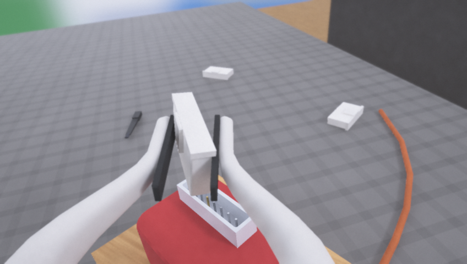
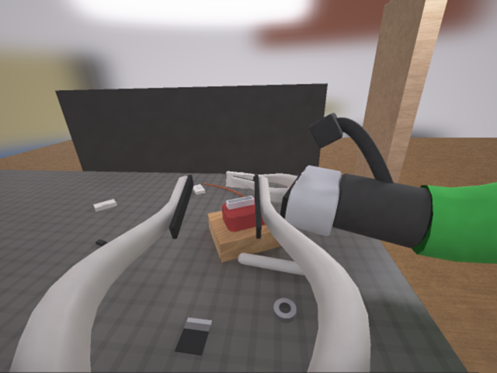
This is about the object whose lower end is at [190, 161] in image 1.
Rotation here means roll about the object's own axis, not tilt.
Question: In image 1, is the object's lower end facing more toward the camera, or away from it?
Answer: Away
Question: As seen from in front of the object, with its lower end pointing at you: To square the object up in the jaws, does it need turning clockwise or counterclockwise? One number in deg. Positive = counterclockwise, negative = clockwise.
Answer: 17
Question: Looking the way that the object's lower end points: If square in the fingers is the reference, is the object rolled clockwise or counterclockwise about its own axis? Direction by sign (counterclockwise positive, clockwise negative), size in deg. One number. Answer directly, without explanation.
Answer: 17
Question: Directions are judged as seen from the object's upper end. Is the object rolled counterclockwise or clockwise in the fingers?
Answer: Counterclockwise
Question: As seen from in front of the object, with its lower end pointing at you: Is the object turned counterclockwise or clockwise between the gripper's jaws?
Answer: Clockwise
